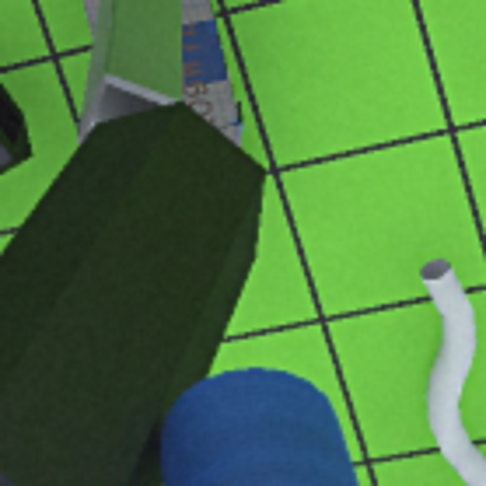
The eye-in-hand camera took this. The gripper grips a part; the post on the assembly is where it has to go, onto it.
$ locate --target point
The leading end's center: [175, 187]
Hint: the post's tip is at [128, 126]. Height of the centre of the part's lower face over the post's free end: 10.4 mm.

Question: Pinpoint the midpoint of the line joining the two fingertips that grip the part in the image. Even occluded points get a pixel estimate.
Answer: [13, 444]

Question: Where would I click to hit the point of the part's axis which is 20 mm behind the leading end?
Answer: [109, 307]

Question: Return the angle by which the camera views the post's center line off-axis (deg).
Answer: 28.1

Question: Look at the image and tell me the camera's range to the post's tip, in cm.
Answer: 14.0 cm

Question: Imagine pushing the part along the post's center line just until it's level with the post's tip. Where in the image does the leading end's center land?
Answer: [175, 137]

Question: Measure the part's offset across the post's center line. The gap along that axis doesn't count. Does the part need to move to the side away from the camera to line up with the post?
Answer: No

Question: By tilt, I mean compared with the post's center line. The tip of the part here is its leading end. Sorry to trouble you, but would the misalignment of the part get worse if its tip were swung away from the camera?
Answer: No

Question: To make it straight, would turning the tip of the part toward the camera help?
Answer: No

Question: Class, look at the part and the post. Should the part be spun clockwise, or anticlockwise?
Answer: clockwise

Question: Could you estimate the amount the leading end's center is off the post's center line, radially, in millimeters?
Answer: 5
